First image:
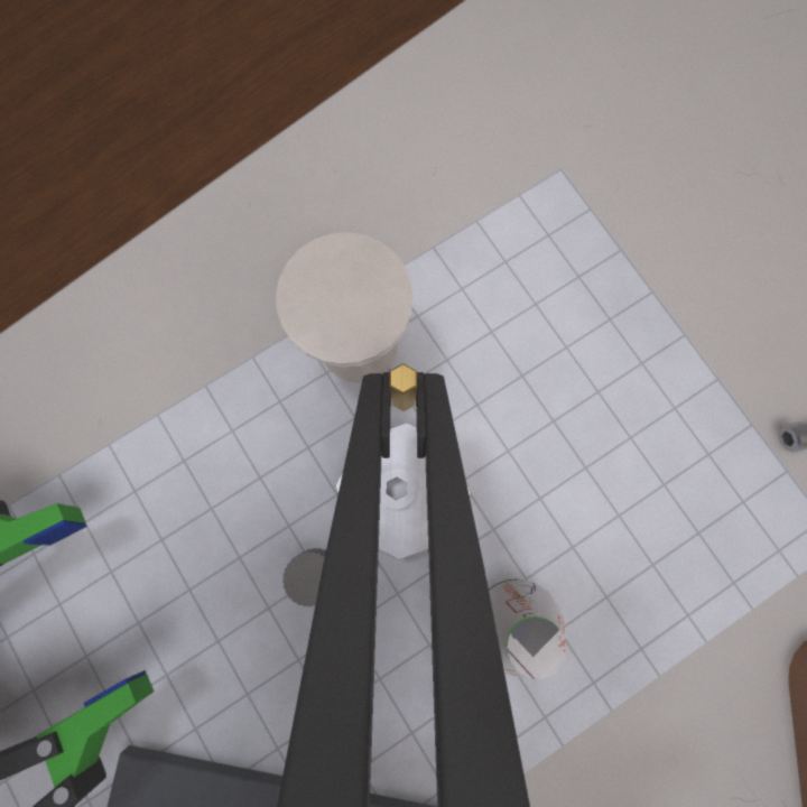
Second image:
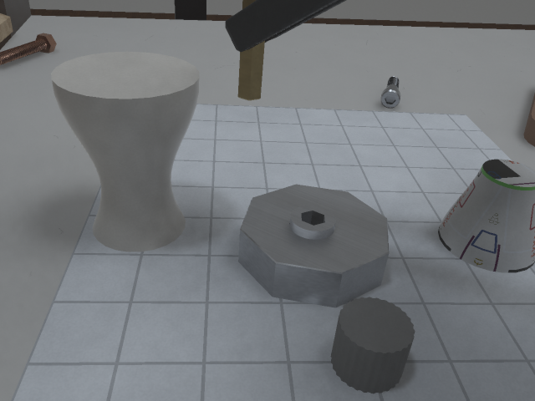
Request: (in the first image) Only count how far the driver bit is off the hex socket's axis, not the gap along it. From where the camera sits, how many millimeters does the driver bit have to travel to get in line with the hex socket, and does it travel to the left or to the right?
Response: 2.9 mm, to the left
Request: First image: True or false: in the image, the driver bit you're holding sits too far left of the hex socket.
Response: False
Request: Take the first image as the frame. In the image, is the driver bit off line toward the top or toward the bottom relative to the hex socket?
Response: Toward the top
